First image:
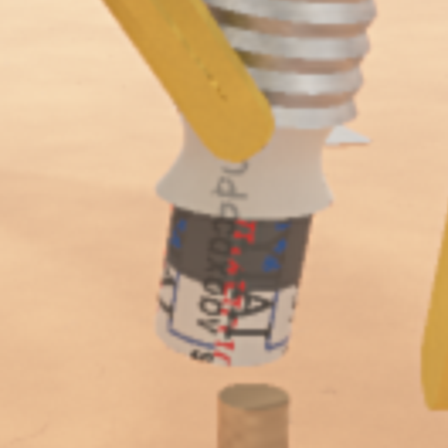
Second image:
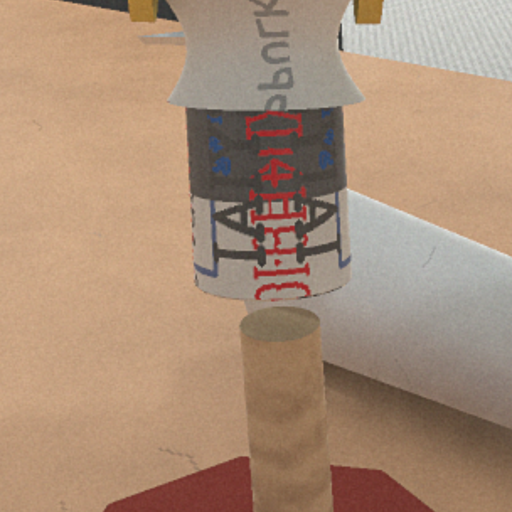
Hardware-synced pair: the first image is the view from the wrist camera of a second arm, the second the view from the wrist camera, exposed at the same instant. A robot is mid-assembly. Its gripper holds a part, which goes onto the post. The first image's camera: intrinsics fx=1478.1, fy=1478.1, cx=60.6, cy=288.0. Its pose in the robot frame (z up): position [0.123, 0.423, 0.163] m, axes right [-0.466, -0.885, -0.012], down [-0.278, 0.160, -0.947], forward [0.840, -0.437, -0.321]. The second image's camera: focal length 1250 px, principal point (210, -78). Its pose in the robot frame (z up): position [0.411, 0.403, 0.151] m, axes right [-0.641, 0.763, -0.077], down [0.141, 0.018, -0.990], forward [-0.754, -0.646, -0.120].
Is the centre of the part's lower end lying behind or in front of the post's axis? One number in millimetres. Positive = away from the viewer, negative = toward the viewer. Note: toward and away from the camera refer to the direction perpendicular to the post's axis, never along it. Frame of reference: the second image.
-5.5
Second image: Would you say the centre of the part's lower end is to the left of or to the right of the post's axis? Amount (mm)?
left, 0.4 mm
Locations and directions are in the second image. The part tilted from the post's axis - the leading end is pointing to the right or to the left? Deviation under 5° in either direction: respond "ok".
ok
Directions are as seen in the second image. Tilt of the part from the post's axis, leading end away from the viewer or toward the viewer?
toward
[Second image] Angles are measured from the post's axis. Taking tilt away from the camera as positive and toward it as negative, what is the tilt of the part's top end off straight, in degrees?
+8°
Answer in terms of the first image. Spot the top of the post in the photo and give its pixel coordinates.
(254, 396)
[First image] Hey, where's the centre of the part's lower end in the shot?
(220, 337)
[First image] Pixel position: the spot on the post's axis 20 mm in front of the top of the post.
(258, 267)
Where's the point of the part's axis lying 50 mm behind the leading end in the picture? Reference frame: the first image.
(277, 2)
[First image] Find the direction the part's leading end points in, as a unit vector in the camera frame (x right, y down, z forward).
[-0.11, 0.91, 0.39]
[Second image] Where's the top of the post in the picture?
(279, 323)
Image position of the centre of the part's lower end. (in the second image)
(273, 279)
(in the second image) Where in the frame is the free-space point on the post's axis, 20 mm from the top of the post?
(268, 176)
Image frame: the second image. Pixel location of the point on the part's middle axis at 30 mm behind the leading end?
(260, 42)
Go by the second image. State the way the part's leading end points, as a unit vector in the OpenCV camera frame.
[0.05, 1.00, -0.03]
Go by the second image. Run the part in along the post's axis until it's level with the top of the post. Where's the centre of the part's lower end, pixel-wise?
(277, 342)
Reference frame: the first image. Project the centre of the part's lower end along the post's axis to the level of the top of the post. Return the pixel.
(219, 389)
